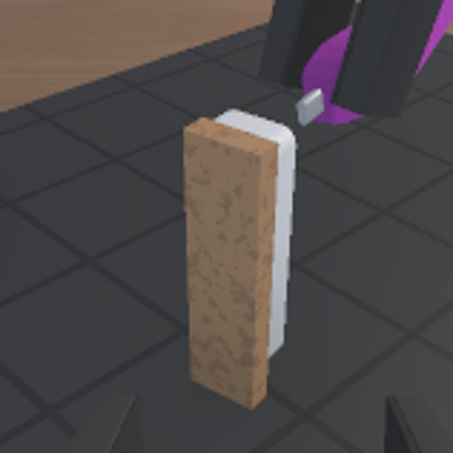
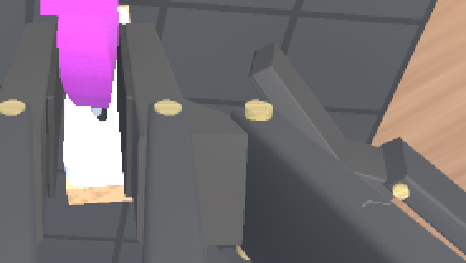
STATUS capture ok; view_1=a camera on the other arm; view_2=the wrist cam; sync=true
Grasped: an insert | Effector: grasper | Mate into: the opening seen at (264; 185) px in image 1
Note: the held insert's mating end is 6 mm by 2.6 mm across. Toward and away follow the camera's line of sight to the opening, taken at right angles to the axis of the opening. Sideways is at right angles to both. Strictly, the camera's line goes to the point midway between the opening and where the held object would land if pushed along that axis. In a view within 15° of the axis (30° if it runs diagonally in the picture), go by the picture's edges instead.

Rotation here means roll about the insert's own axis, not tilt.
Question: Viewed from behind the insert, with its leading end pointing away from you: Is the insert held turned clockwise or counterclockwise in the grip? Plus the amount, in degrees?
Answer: 8.0° clockwise
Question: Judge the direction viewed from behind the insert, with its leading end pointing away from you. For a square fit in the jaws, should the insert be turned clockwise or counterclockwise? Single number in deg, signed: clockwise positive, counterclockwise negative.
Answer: -8.0
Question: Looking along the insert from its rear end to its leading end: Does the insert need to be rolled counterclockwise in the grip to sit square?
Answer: Yes
